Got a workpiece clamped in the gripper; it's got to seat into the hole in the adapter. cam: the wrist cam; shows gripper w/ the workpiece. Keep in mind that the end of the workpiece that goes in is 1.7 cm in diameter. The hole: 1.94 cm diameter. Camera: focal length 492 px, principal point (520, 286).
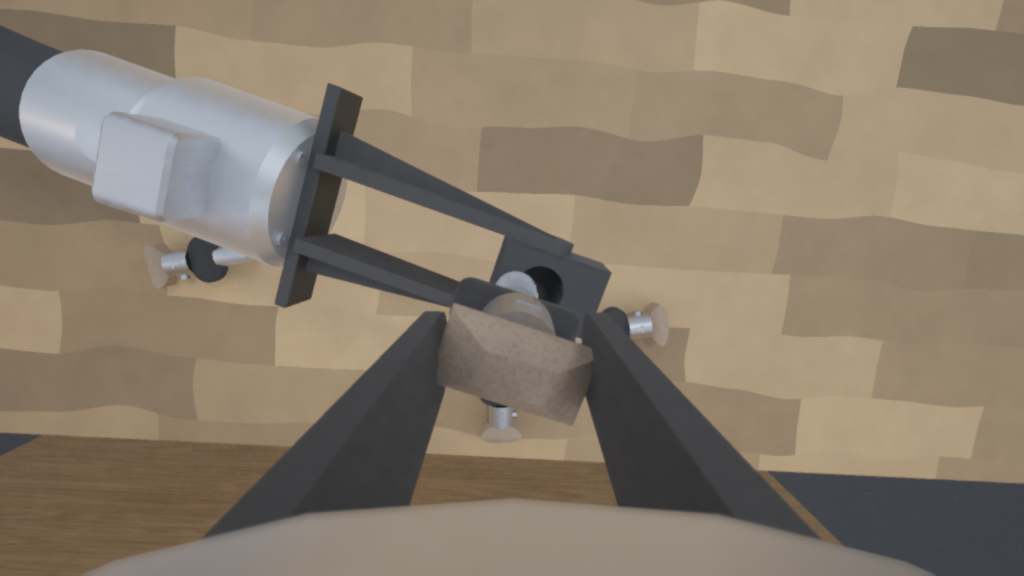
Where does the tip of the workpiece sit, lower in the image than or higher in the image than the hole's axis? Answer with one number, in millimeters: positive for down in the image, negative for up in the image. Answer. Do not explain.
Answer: 0.8
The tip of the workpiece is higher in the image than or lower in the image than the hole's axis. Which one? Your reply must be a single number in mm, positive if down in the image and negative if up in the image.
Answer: 0.8
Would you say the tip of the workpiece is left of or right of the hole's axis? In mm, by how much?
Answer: 9.7 mm left
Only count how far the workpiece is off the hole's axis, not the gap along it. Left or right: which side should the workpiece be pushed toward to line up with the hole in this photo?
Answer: right
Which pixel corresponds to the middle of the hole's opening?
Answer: (539, 289)
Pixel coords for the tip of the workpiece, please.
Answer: (515, 291)
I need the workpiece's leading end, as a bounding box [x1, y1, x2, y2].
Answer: [495, 272, 535, 311]
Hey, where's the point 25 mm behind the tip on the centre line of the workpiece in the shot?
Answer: (515, 308)
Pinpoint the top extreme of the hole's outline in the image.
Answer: (539, 266)
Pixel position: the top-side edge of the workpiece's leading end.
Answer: (515, 272)
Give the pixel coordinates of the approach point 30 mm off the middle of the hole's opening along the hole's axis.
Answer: (543, 310)
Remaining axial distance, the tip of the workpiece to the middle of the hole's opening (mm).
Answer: Hard to tell when looking along the axis: probably 0 to 17 mm. A side view would help.
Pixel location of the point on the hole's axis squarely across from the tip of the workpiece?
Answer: (539, 289)
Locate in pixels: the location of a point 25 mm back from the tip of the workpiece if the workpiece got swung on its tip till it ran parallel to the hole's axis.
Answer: (515, 308)
